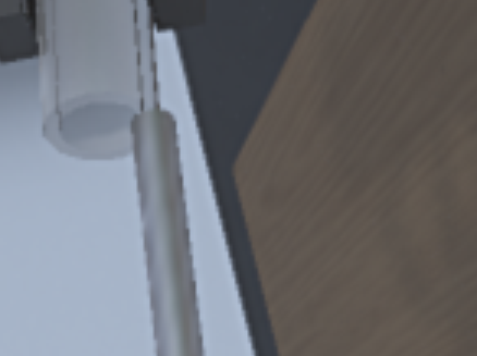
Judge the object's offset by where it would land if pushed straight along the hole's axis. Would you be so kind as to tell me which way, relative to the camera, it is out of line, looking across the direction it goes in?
Toward the camera
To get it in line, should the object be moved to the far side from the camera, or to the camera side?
To the far side from the camera, 1.2 mm.
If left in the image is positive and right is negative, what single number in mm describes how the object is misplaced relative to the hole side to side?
-6.9 mm
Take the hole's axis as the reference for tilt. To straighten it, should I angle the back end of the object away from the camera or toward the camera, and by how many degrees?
Away from the camera, 3.0 degrees
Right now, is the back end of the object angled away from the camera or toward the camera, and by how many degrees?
Toward the camera, 3.0 degrees
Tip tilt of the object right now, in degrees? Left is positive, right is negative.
+1.9°
